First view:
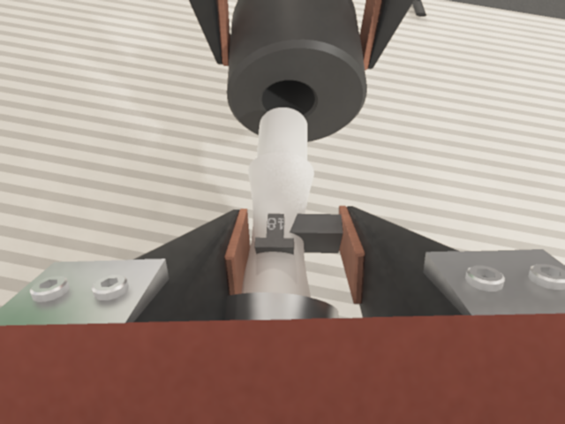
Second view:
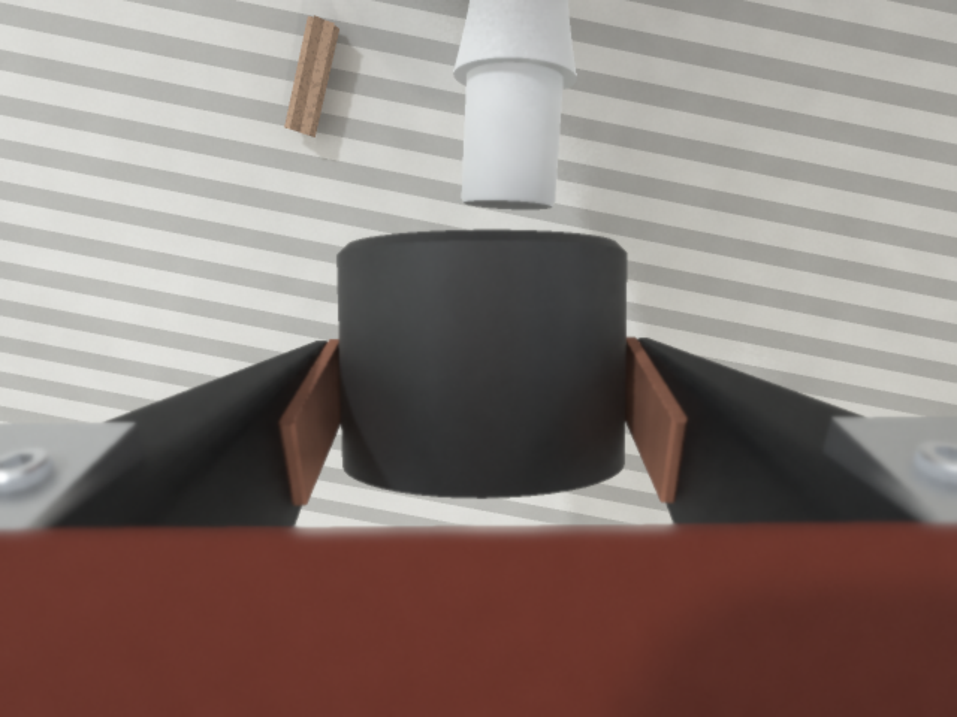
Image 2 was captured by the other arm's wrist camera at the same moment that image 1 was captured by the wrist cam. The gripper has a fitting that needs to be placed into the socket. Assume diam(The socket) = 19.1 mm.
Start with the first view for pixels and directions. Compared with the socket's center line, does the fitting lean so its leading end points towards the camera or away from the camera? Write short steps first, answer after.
If it were straight, the fitting would be seen about 50° from end-on
It's seen about 46° from end-on
Its rear end leans 50 - 46 = 4° towards the camera, so its leading end points away from the camera
=> Away

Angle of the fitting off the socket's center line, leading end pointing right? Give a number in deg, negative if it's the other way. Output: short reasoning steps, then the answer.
Leading end at [283, 124]
50 mm back along its center line: [276, 254]
If it were straight, that would be at [286, 259]
The difference has a component of 8.9 px left
At about 3.45 px/mm, that's 8.9 / 3.45 = 2.6 mm
Its rear end leans asin(2.6 / 50) = 3° that way, so its leading end points right
=> 3

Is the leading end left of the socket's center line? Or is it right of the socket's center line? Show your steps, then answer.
Leading end at [283, 124], socket at [288, 102]
Gap along the axis ≈ 7.8 mm
Pushed straight in, it lands at [283, 107]
Its miss has a component of 5.3 px left
Scale that way ≈ 2.78 px/mm
Offset = 5.3 / 2.78 = 1.9 mm
=> Left

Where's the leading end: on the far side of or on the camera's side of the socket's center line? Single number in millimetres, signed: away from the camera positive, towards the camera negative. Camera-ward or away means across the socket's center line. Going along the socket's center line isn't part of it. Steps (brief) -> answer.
The first view: leading end at [283, 124], socket at [288, 102]
The second view: leading end at [507, 205], socket at [498, 247]
Let g be the gap along the axis, d the offset away from the first view's camera, and s the offset to the right in the first view
s ≈ -1.9 mm
In the first view it looks 7.4 mm out along the axis: 0.73 g + 0.68 d + 0.01 s = 7.4
In the second view it looks 7.4 mm out along the axis: 0.99 g - 0.11 d + 0.01 s = 7.4
Solving: g = 7.8 mm, d = 2.6 mm
=> 2.6
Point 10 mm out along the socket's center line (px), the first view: [289, 124]
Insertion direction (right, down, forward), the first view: [-0.02, -0.90, 0.43]
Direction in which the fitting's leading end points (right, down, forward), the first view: [0.04, -0.86, 0.50]
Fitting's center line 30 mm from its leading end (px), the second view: [517, 25]
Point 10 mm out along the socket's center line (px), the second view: [498, 189]
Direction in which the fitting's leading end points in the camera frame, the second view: [-0.05, 0.99, 0.16]
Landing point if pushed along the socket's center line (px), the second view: [508, 249]
